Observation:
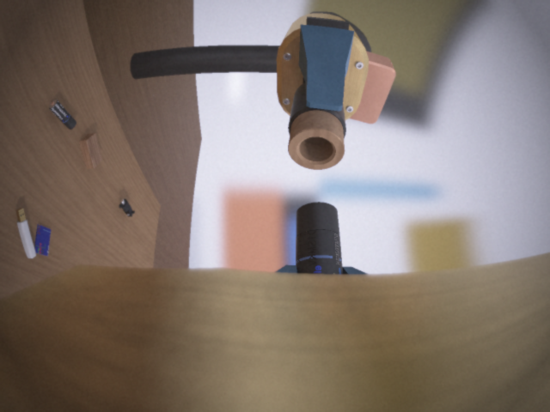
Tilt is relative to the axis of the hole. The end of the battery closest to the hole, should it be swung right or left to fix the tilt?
It should be swung right.
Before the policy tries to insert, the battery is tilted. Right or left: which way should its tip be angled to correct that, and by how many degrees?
Right, 6 degrees
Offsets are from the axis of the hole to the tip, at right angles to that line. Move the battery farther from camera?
Yes
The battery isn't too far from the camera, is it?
No, it isn't.
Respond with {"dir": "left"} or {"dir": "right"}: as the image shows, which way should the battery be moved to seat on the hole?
{"dir": "left"}
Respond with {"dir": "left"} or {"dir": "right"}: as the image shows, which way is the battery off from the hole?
{"dir": "right"}
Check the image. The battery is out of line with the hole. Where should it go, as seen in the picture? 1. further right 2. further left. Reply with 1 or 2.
2
